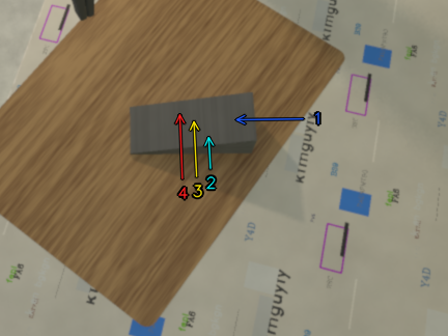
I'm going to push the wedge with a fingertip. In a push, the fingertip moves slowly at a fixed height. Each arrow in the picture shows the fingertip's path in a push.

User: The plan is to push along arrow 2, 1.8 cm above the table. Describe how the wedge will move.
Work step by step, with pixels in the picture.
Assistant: The push goes from [210, 168] to [208, 137].
In the picture, it goes mostly up.
The center of mass is at [207, 125].
The push's line passes through the center of mass.
Pushing up, through the center of mass, slides it with almost no turn.
Answer: It slides along with almost no turn.
